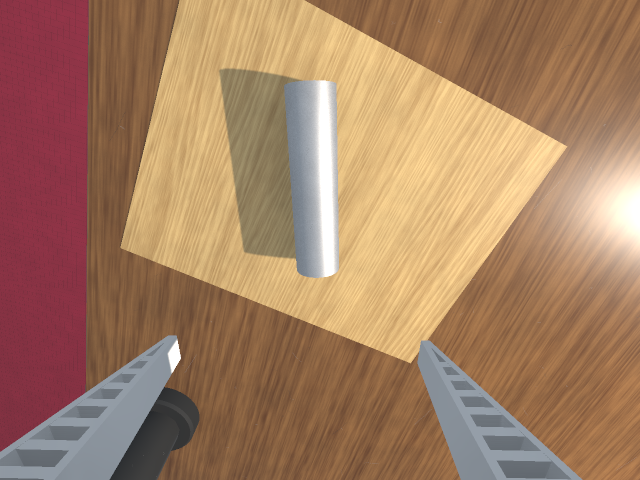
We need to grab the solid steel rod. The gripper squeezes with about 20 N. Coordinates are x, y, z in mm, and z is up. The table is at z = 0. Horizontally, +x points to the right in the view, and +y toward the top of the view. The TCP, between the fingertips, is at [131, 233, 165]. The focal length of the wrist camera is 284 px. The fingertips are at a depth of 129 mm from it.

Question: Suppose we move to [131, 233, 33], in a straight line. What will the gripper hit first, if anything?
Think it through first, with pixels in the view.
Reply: Path of the gripper's tip: [298, 349] to [311, 245]
Height above the table: 165 mm to 33 mm
Nothing is in the way.
Answer: Nothing

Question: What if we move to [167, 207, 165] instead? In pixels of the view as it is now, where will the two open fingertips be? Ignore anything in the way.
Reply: [260, 391] and [487, 396]

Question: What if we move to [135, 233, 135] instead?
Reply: [211, 308] and [408, 312]

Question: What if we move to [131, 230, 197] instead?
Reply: [137, 414] and [446, 421]

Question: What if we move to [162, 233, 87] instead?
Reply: [274, 271] and [427, 274]

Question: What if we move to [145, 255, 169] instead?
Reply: [198, 311] and [462, 316]

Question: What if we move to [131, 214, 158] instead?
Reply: [191, 367] and [409, 372]

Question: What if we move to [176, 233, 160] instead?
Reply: [279, 340] and [512, 345]

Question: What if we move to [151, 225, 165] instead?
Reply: [223, 360] and [460, 365]
